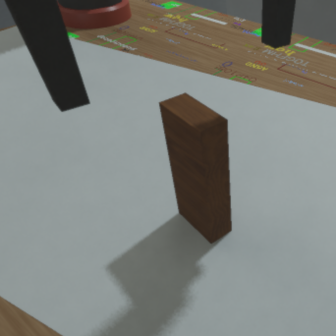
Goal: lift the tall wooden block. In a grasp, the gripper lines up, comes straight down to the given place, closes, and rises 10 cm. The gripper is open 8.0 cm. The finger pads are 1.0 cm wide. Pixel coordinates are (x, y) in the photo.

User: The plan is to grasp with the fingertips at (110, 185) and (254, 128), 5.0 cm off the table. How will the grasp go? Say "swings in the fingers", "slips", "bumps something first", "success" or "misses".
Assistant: success
